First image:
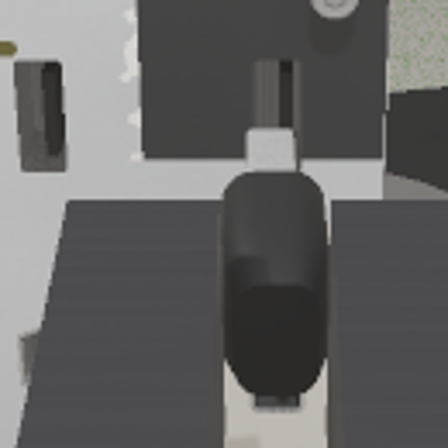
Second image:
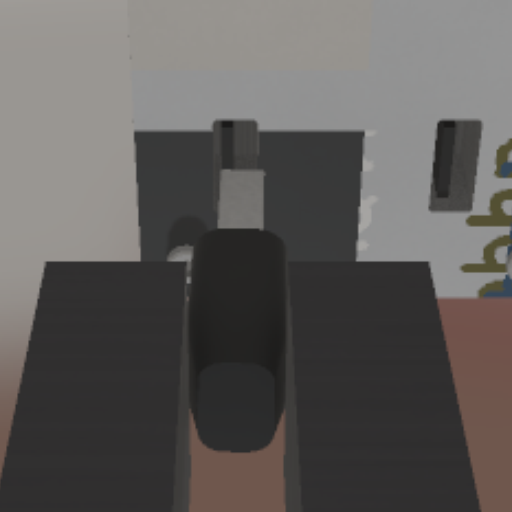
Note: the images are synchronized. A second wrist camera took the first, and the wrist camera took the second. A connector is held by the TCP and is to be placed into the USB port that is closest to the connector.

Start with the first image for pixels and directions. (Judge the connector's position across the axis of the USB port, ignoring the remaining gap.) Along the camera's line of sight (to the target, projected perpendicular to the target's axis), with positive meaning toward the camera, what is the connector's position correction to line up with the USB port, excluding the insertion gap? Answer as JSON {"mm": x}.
{"mm": 2.3}
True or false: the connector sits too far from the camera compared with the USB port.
True
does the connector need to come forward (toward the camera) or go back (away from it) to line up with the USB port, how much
forward, 2.3 mm
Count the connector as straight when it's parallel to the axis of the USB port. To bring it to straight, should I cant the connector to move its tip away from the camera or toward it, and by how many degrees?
Tip away from the camera, 2°
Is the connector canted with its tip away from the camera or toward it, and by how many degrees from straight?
Tip toward the camera, 2°
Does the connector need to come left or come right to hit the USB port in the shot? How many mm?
Right, 0.8 mm
